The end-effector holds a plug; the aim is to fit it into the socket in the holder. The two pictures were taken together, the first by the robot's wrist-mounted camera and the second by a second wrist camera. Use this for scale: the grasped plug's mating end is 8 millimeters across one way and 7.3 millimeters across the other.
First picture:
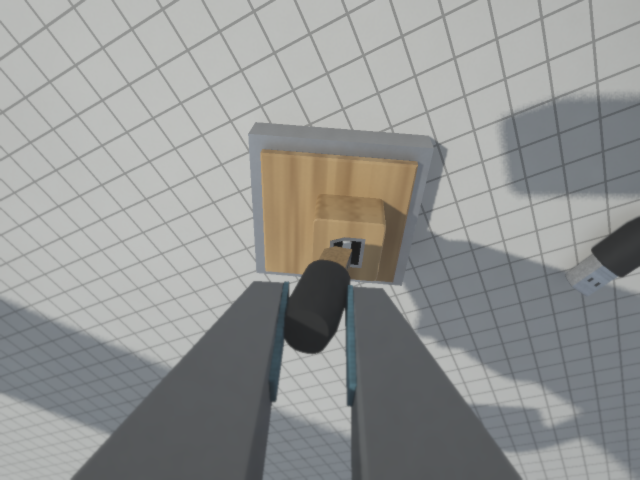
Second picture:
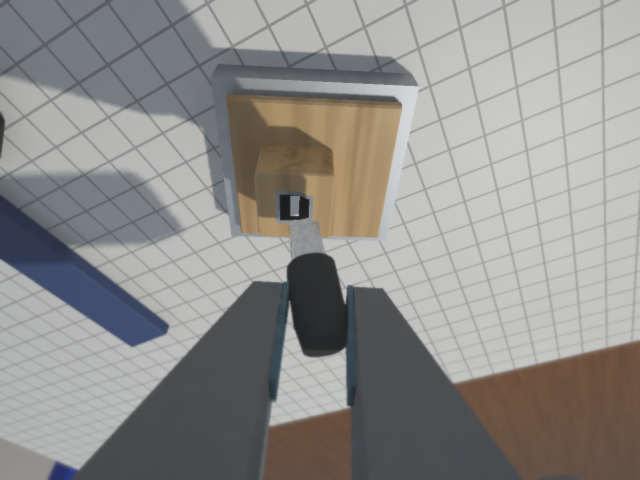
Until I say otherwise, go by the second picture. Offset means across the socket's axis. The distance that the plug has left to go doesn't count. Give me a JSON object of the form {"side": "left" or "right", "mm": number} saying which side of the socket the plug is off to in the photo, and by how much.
{"side": "right", "mm": 3}

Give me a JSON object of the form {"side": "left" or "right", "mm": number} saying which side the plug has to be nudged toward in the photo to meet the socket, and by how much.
{"side": "left", "mm": 3}

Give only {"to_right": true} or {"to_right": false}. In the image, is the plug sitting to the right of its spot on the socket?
{"to_right": true}

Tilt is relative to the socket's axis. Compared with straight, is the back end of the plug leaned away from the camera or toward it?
Away from the camera

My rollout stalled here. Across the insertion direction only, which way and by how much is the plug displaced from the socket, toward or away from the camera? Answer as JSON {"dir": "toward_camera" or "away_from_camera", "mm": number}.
{"dir": "away_from_camera", "mm": 2}

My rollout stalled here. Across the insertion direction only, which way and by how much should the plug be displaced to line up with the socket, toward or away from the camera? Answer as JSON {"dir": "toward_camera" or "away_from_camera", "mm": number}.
{"dir": "toward_camera", "mm": 2}

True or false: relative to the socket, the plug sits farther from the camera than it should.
True

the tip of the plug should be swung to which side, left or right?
right

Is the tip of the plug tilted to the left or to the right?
The tip is tilted to the left.

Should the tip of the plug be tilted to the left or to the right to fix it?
The tip should be tilted to the right.
